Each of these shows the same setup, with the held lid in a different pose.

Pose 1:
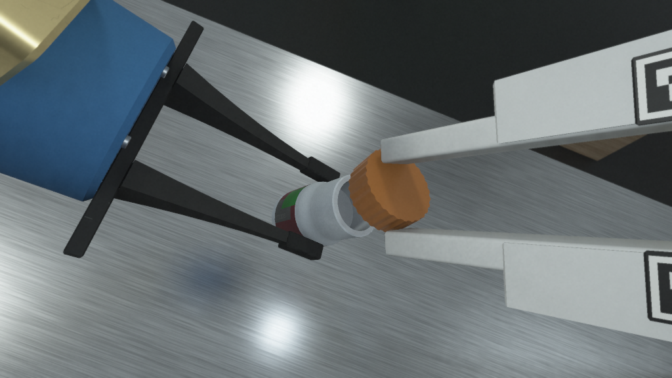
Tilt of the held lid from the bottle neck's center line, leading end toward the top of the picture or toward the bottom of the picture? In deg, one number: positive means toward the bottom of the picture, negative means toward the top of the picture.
14

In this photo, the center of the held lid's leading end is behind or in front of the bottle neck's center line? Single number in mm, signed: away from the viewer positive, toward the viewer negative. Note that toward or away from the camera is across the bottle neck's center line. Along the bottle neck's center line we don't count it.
2

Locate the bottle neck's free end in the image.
(357, 204)

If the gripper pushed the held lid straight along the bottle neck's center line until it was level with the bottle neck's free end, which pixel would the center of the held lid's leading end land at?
(360, 201)

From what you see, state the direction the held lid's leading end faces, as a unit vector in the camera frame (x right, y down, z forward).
[-0.51, 0.43, 0.75]

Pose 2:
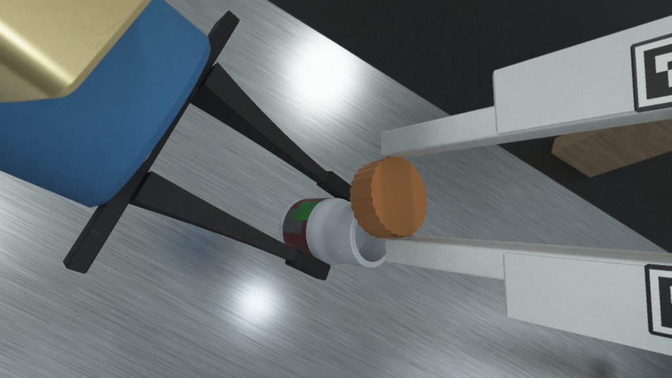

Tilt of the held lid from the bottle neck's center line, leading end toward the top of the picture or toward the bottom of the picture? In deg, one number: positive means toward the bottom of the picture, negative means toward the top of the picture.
7

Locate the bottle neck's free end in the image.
(374, 234)

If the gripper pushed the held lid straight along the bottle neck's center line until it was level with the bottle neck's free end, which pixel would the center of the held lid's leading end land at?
(373, 199)

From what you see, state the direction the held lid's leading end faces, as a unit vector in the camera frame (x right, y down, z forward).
[-0.60, 0.16, 0.78]

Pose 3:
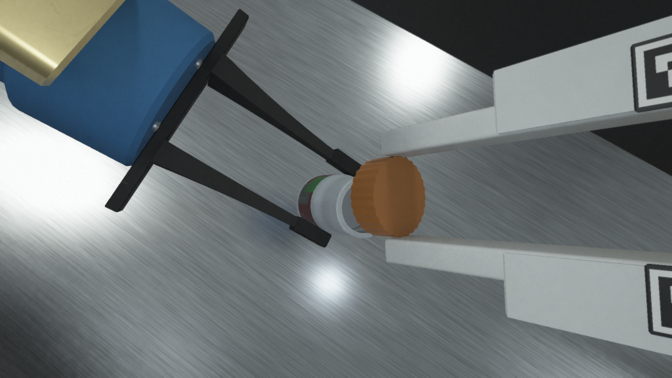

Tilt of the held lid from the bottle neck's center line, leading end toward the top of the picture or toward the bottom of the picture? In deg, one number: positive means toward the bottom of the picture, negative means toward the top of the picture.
4

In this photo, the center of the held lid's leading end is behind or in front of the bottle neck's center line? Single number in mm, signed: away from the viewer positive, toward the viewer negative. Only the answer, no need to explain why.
-1

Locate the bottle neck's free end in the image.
(364, 207)

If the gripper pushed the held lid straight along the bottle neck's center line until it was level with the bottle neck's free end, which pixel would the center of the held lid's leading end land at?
(364, 196)

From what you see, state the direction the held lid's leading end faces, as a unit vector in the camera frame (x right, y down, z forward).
[-0.65, 0.05, 0.76]
